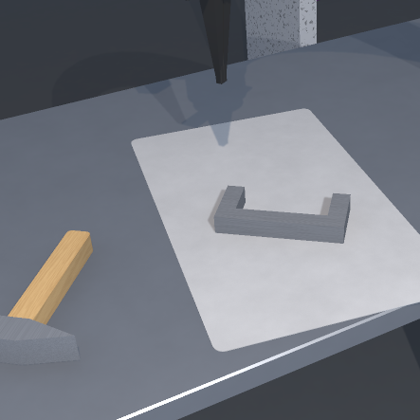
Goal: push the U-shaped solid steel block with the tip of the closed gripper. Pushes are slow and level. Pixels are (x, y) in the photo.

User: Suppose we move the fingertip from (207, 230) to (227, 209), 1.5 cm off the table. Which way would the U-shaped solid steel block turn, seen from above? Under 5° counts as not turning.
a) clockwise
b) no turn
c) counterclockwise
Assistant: a
